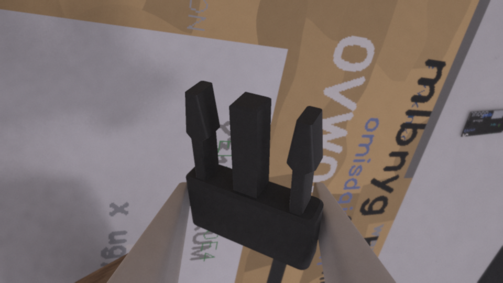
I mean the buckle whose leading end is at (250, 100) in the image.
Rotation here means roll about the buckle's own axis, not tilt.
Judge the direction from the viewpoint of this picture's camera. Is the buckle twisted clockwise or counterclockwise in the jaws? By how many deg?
clockwise, 27°
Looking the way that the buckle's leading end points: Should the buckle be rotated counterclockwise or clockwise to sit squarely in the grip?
clockwise
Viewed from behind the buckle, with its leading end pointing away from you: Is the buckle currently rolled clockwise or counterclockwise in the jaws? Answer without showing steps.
counterclockwise
